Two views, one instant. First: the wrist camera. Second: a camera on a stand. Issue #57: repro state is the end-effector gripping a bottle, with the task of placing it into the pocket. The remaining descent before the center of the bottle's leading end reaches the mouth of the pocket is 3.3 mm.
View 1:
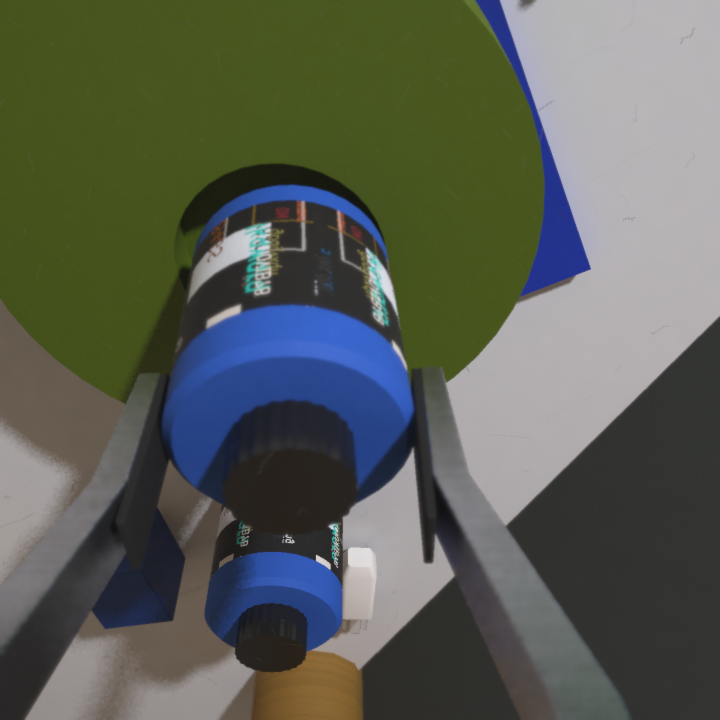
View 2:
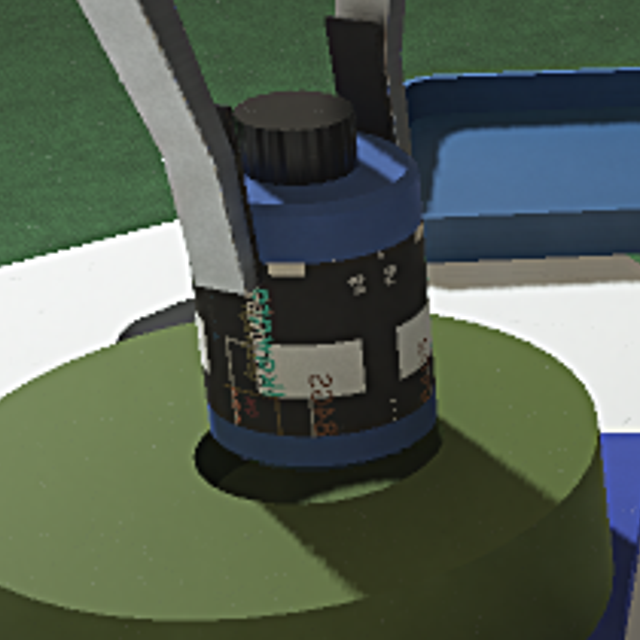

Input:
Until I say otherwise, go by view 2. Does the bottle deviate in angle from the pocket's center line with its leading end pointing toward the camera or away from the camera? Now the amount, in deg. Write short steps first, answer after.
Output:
If it were straight, the bottle would be seen about 63° from end-on
It's seen about 64° from end-on
Its back end leans 64 - 63 = 1° away from the camera, so its leading end points toward the camera
=> toward, 1°
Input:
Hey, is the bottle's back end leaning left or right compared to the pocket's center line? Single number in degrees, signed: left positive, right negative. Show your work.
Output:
Leading end at (325, 424)
50 mm back along its center line: (304, 213)
If it were straight, that would be at (290, 216)
The difference has a component of 13.6 px right
At about 4.83 px/mm, that's 13.6 / 4.83 = 2.8 mm
Its back end leans asin(2.8 / 50) = 3° that way, so its leading end points left
=> -3
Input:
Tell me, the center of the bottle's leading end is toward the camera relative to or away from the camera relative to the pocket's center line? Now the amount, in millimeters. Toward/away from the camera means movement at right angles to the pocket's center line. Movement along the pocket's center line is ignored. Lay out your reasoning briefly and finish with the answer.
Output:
View 2: leading end at (325, 424), pocket at (320, 443)
View 1: leading end at (291, 269), pocket at (281, 262)
Let g be the gap along the axis, d the offset away from view 2's camera, and s the offset to the right in view 2
s ≈ 1.8 mm
In view 2 it looks 4.0 mm out along the axis: 0.89 g + 0.46 d = 4.0
In view 1 it looks 1.3 mm out along the axis: 0.53 g - 0.66 d + 0.54 s = 1.3
Solving: g = 3.4 mm, d = 2.2 mm
=> away, 2.2 mm
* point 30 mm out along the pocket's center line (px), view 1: (272, 332)
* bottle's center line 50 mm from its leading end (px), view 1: (291, 406)
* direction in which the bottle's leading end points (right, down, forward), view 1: [-0.07, -0.65, 0.76]
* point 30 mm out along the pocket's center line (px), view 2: (299, 321)
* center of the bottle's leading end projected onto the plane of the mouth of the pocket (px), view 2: (327, 437)
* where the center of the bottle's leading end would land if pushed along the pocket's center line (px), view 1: (292, 262)
